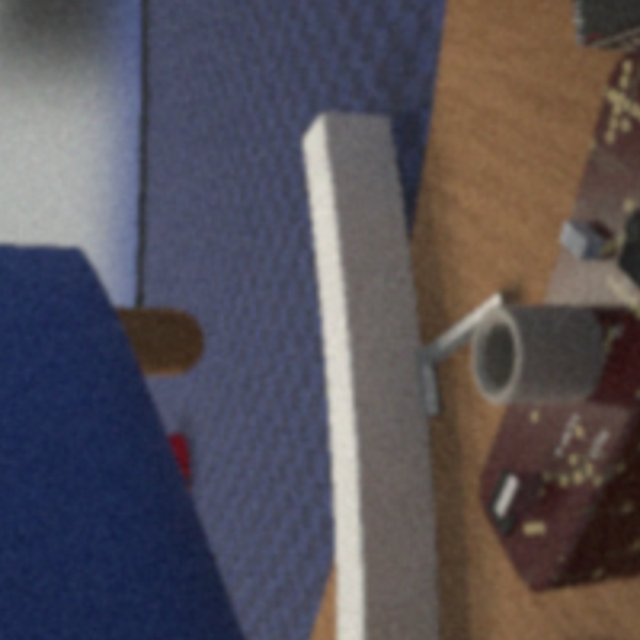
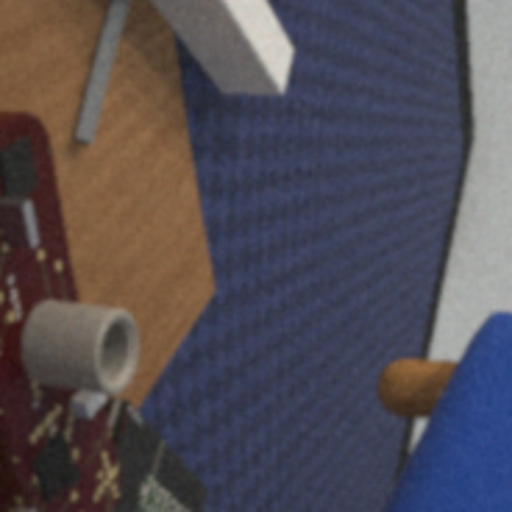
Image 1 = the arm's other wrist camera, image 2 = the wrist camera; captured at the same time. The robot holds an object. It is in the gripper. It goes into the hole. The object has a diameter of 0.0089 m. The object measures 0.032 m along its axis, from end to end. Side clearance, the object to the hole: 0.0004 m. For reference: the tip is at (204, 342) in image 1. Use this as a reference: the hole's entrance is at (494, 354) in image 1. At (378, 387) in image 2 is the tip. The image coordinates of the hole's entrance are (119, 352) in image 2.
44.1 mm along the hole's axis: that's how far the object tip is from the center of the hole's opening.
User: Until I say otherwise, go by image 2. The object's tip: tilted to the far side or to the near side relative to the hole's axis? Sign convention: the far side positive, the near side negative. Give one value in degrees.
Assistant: -2
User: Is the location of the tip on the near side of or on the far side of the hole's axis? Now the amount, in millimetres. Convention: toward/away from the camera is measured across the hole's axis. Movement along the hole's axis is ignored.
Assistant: far side, 1.9 mm
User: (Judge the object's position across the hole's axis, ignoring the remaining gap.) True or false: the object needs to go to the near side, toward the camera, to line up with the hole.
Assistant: True
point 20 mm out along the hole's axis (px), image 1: (372, 356)
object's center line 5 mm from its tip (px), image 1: (166, 341)
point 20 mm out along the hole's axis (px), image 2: (227, 368)
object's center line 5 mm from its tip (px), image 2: (410, 388)
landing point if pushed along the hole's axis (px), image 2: (124, 353)
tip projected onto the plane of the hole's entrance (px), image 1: (492, 342)
